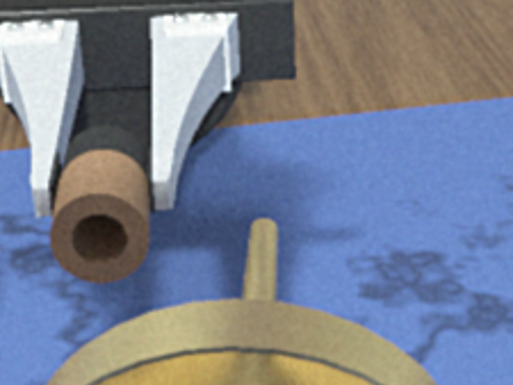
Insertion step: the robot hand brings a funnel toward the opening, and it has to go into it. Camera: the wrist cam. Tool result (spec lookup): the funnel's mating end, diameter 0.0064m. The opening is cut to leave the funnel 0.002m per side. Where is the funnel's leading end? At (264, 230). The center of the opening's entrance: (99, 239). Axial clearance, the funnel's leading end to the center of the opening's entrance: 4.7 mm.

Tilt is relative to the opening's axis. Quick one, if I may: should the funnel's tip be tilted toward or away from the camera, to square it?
Away

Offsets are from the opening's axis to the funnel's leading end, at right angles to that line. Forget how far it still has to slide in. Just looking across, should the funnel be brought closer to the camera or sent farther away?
farther away

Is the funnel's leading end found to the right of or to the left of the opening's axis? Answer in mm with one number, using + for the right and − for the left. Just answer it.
31

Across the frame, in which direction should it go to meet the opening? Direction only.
left

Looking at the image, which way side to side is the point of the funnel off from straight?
Right

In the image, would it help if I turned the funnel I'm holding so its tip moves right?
No
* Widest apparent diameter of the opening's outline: 56 px
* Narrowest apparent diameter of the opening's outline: 50 px
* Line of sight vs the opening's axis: 24°
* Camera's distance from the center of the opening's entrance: 22.9 cm
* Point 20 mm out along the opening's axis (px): (95, 285)
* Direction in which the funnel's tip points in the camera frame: [0.00, -0.55, 0.84]
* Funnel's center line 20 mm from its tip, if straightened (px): (273, 276)
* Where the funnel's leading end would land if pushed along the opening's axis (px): (262, 220)
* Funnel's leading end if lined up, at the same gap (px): (98, 249)
